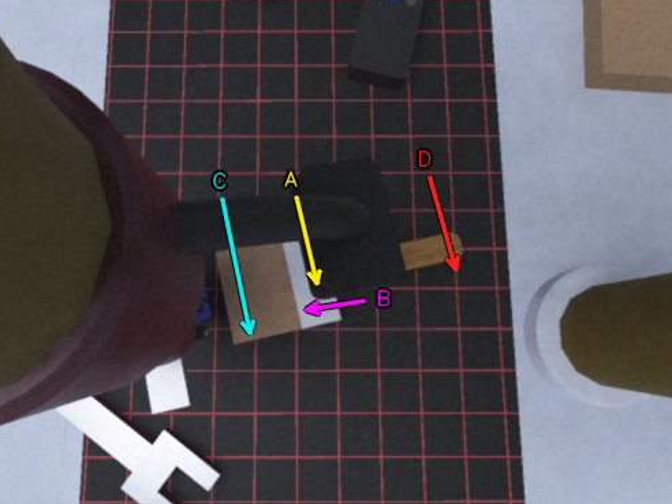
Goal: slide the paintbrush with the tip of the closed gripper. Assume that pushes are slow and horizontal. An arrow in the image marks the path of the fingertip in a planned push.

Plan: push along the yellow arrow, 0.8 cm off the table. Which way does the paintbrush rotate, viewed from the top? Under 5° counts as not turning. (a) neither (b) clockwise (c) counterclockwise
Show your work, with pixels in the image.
The push goes from [296, 197] to [316, 282].
In the image, it goes mostly down.
The center of mass is at [316, 277].
The push's line passes through the center of mass.
Pushing down, through the center of mass, slides it with almost no turn.
Answer: a
